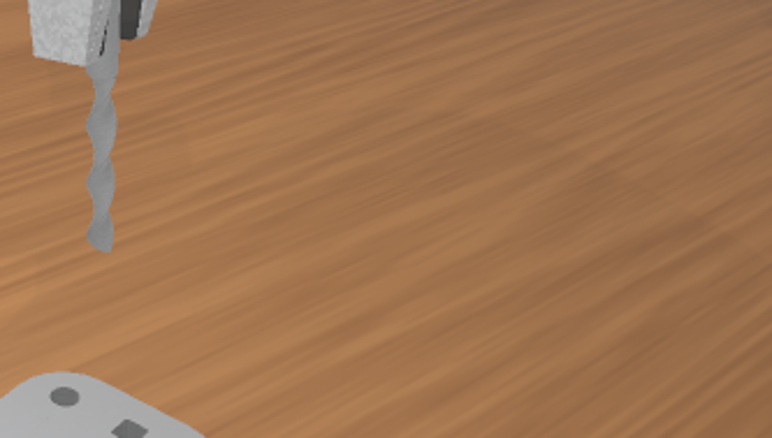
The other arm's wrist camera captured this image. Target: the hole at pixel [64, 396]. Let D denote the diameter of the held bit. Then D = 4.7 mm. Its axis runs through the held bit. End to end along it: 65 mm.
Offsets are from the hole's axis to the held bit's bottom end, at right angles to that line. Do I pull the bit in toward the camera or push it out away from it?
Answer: Pull it in toward the camera, 10.3 mm.

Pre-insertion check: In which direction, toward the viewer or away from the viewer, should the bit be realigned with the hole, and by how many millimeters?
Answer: Toward the viewer, 10.3 mm

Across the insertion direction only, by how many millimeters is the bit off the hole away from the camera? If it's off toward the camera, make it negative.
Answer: +10.3 mm

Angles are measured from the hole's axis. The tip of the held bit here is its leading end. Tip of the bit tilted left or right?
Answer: Right

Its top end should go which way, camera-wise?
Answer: Away from the camera.

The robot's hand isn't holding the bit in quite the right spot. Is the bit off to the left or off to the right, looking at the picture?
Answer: It's off to the right.

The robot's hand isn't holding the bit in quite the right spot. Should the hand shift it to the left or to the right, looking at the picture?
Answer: It should shift it to the left.
